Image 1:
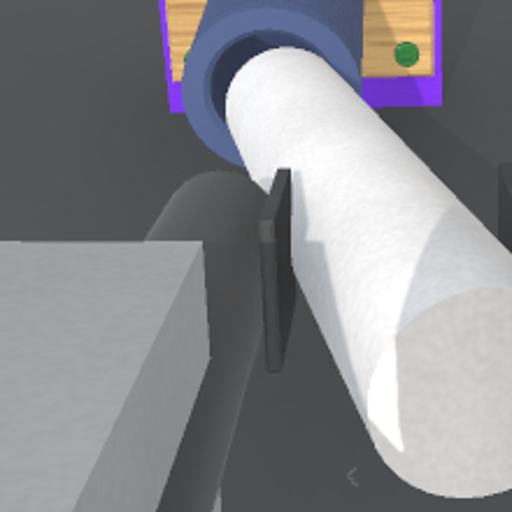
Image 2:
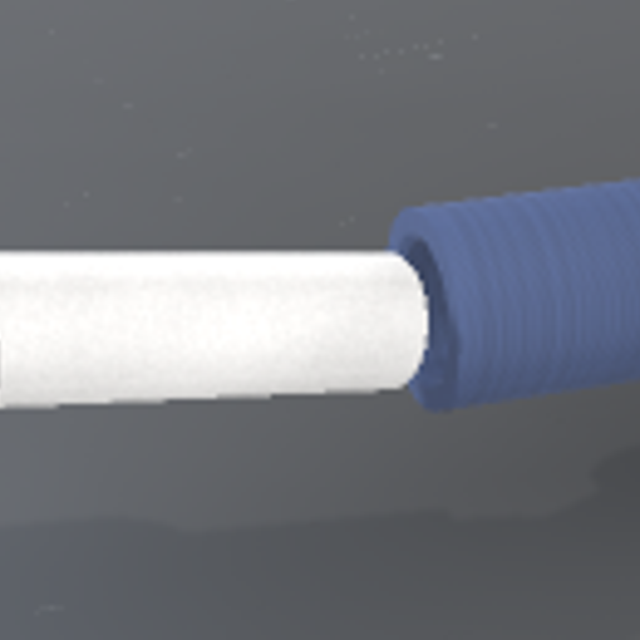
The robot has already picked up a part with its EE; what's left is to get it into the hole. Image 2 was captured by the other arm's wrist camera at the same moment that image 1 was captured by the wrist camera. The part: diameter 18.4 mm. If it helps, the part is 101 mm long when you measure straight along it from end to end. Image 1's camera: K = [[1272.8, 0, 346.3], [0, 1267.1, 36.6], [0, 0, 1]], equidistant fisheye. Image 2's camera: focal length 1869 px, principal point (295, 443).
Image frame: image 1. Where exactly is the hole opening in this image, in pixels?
(270, 92)

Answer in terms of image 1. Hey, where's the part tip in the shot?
(285, 106)

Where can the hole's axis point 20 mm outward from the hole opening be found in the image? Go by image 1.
(260, 150)

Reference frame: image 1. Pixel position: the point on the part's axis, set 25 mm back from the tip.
(314, 148)

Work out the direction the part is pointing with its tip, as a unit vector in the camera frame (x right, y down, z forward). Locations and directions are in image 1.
[-0.20, -0.17, 0.97]

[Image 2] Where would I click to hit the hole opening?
(420, 310)

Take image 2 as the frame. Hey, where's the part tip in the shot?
(387, 321)

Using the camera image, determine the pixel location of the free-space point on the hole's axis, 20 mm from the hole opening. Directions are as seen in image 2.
(281, 330)

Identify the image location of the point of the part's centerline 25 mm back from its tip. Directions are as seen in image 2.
(227, 325)

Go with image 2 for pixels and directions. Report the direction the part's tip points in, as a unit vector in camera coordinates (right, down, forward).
[0.85, -0.05, 0.53]

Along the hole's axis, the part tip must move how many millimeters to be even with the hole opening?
6 mm

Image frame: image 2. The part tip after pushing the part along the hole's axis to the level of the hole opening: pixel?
(427, 315)

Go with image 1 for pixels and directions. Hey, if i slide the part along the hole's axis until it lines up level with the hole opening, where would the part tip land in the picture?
(288, 91)

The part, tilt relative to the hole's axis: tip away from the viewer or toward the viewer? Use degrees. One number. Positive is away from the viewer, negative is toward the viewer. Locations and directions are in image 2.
16

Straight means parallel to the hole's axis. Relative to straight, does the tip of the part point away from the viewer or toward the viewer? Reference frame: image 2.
away

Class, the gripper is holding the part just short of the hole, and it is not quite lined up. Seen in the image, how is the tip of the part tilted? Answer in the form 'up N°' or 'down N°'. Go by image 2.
down 6°

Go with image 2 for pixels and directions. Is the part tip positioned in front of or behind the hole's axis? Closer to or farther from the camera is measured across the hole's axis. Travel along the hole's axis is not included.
In front

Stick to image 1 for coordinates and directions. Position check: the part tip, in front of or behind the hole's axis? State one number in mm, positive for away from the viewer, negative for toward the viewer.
-1

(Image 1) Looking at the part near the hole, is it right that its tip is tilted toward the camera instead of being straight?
No

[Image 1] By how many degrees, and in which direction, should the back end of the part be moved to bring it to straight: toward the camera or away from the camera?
14°, away from the camera

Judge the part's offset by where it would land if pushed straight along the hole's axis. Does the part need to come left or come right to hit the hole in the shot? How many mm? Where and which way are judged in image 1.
Left, 3 mm

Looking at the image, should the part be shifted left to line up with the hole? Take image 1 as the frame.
Yes

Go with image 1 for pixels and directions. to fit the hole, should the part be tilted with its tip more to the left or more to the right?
right
